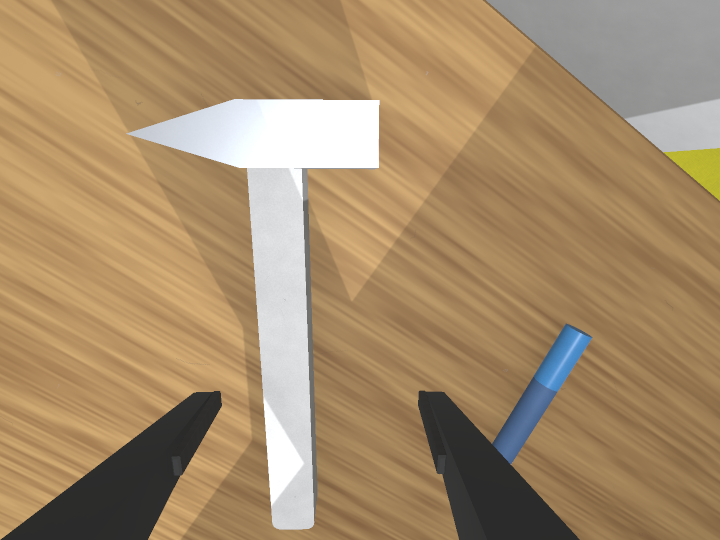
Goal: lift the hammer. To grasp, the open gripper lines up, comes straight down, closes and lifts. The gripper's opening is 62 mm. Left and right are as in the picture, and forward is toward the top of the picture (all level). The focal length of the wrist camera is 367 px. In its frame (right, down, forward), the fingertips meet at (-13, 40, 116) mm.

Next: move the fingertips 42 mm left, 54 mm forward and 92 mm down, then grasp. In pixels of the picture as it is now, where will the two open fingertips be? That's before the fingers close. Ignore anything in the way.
(191, 202) and (311, 203)

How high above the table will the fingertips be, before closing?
24 mm

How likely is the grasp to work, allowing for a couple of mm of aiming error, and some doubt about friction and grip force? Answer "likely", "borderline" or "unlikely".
borderline

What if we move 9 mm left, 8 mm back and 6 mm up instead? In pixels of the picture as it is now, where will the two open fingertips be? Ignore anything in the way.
(187, 431) and (390, 430)

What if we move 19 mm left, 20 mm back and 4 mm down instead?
(173, 444) and (356, 443)
